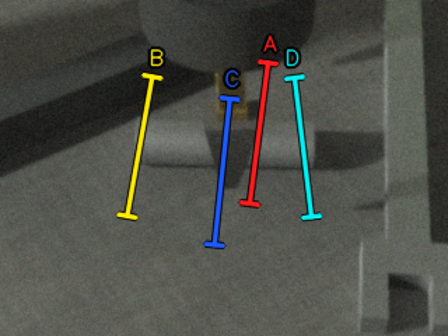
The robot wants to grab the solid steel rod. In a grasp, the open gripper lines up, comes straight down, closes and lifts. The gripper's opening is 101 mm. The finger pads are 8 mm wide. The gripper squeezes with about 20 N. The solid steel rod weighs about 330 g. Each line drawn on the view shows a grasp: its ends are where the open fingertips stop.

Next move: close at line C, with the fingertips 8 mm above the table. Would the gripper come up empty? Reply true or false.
false
